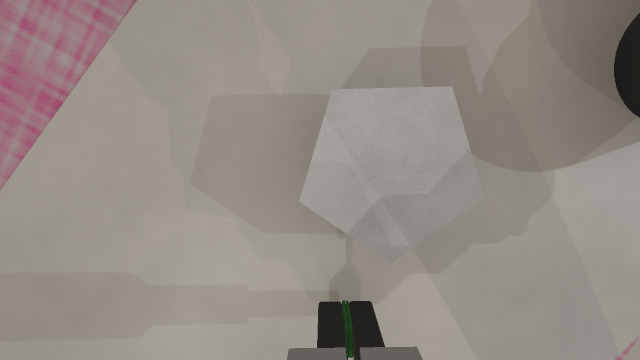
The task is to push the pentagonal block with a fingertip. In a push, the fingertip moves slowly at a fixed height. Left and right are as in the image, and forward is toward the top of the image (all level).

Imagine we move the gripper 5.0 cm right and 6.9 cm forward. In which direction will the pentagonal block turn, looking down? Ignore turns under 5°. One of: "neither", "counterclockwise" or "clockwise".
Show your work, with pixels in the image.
The push goes from [345, 313] to [443, 188].
In the image, it goes mostly up.
The center of mass is at [381, 165].
The push's line passes right of the center of mass.
Pushing up, right of the center of mass, turns it counterclockwise.
Answer: counterclockwise
